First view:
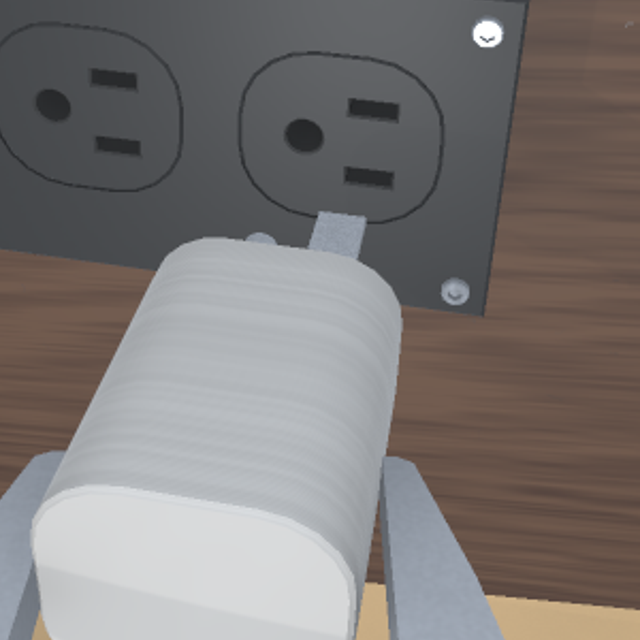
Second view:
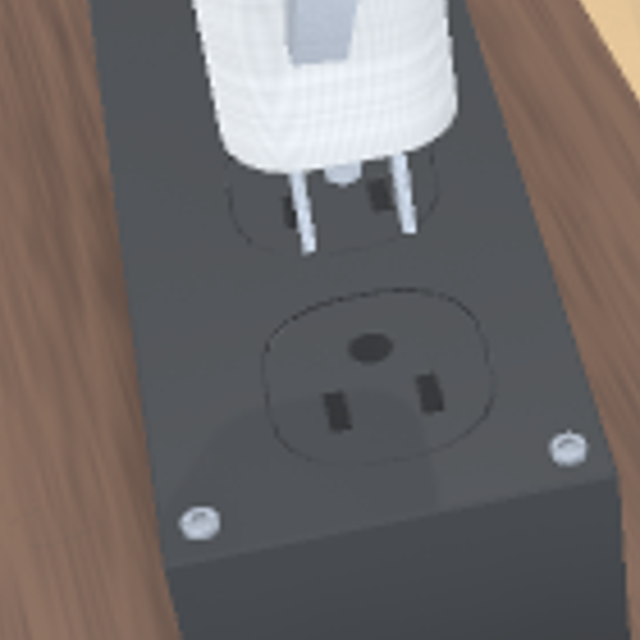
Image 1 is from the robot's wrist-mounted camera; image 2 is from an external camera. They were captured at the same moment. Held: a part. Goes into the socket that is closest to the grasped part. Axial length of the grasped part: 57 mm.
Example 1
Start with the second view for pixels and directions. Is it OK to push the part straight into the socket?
Yes. It's lined up and straight, so push it straight in.
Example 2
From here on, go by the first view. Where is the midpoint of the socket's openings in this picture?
[339, 141]
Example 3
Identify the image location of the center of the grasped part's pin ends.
[303, 250]
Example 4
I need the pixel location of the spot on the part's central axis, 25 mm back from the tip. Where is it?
[265, 373]
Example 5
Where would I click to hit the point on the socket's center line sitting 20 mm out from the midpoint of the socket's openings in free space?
[318, 208]
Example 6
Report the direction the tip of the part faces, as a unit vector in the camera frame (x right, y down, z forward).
[0.17, -0.48, 0.86]
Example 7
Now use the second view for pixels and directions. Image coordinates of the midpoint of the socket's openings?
[377, 374]
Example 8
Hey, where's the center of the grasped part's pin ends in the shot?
[351, 203]
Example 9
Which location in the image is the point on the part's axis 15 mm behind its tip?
[336, 111]
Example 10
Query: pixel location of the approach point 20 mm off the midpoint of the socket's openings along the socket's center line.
[360, 266]
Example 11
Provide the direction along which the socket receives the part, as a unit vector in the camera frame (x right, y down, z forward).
[0.04, 0.73, 0.69]
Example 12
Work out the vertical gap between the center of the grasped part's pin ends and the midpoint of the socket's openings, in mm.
31
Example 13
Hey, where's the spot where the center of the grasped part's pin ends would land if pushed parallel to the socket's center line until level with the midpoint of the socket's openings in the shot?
[378, 373]
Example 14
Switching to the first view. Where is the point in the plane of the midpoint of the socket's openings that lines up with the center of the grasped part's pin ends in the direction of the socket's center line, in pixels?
[338, 140]
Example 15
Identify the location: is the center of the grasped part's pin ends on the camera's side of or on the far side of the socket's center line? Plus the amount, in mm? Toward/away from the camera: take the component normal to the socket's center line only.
0 mm
